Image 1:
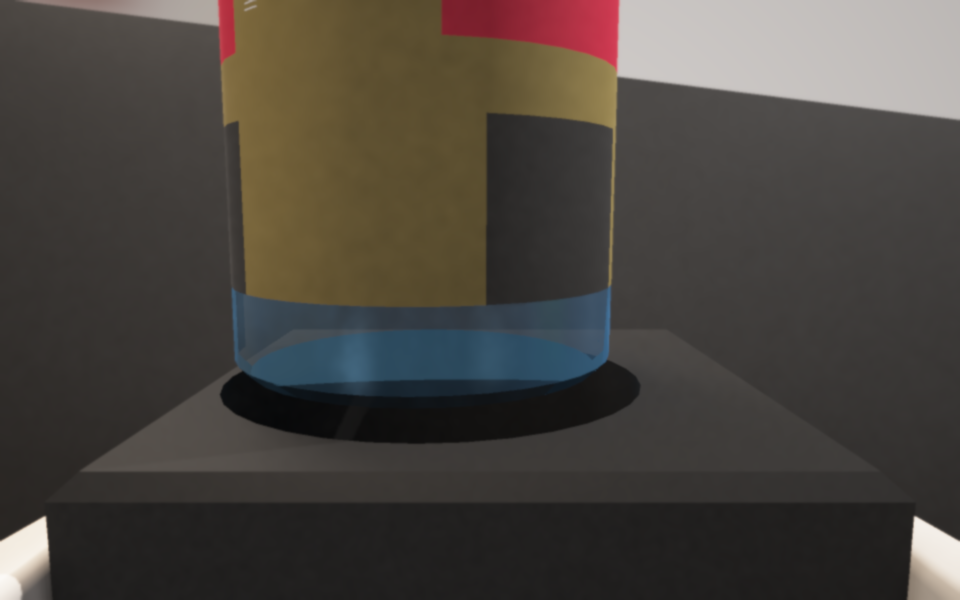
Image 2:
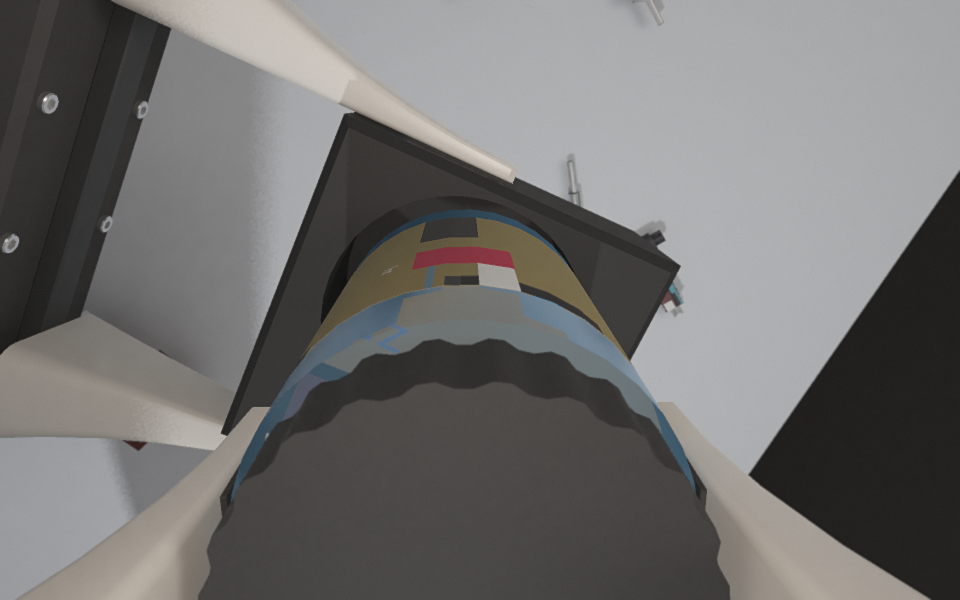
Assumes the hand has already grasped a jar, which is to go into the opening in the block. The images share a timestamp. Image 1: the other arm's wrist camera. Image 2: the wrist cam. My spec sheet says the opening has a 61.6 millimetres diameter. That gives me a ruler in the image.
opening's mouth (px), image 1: (434, 376)
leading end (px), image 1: (425, 359)
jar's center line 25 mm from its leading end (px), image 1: (424, 196)
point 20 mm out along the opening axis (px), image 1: (433, 245)
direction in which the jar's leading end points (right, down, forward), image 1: [0.00, 0.99, 0.14]
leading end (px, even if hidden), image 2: (464, 328)
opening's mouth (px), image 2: (453, 327)
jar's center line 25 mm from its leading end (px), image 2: (464, 368)
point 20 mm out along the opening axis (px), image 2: (453, 358)
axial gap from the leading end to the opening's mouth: 2 mm
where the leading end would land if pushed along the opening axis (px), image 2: (463, 325)
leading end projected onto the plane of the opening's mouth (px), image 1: (425, 373)

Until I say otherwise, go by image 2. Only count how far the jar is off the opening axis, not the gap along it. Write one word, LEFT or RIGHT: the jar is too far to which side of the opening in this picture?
RIGHT

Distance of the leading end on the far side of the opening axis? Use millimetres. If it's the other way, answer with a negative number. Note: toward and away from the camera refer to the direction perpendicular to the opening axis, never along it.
0

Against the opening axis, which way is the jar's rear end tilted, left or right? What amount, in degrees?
0°

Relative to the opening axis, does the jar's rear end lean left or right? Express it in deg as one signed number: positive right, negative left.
0

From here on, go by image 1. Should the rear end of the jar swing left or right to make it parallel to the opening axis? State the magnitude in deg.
0°
